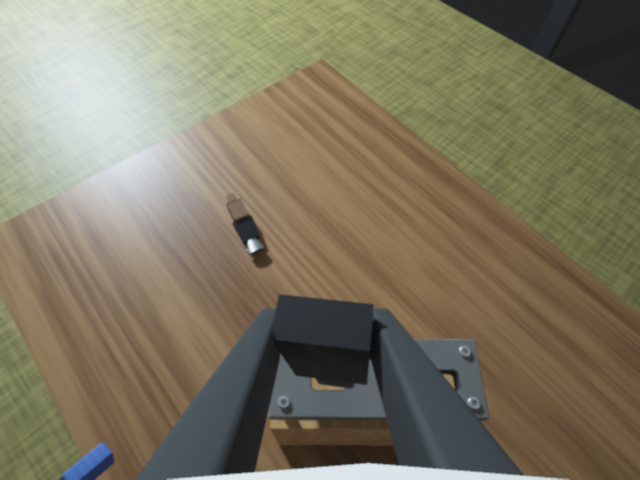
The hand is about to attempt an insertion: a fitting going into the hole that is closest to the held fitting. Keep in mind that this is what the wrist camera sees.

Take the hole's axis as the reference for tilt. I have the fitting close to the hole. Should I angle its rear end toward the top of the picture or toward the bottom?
Top
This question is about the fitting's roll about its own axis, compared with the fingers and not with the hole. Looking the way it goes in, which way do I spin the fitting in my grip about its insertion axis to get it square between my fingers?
Counterclockwise
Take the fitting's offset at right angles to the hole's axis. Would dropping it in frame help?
No
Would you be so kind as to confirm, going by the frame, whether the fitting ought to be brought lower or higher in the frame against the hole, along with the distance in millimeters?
Higher, 4.3 mm
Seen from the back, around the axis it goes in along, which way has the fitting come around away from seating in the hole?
Clockwise
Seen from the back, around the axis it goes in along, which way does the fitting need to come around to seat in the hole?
Counterclockwise
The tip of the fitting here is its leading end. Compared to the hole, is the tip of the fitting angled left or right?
Right.
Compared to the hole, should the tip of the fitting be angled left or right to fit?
Left.
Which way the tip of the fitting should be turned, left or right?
It should be turned to the left.
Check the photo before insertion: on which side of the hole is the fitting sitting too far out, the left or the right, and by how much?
The right, 1.7 mm
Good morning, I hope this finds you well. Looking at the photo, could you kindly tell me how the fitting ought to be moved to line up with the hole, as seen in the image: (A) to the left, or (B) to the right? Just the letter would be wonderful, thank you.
A
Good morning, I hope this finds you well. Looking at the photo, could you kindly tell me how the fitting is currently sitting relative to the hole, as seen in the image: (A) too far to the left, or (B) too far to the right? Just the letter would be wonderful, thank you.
B
